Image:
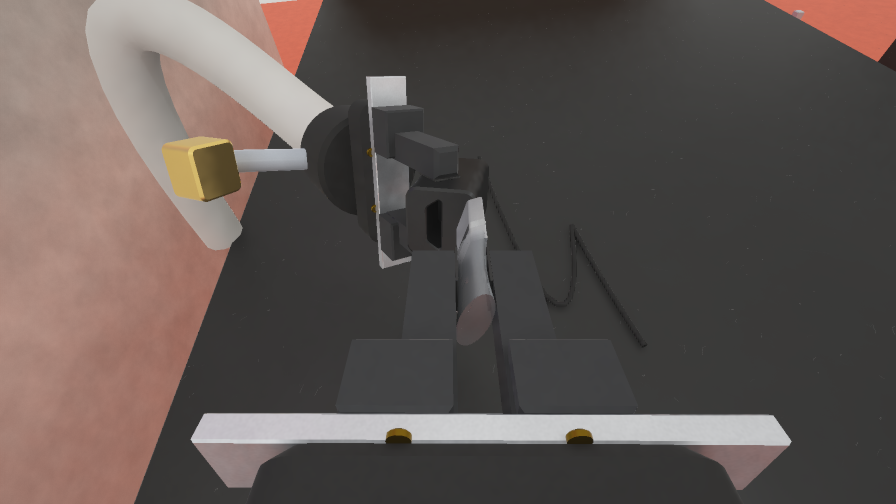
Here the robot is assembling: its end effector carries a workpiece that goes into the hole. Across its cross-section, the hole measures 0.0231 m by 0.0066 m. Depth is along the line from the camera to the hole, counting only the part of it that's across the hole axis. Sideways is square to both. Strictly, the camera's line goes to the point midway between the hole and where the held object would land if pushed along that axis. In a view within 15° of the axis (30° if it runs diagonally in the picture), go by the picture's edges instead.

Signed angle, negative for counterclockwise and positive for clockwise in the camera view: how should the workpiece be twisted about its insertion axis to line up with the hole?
-17°

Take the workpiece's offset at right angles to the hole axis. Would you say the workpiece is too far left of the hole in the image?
No

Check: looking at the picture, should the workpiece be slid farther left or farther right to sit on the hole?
Farther left

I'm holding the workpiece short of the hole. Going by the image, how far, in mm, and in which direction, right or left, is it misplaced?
11.3 mm, right

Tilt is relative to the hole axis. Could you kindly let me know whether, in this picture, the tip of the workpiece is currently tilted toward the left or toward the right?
The tip is tilted toward the left.

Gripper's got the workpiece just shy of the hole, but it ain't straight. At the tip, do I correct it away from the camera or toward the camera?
Away

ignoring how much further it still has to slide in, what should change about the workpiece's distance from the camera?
make it farther
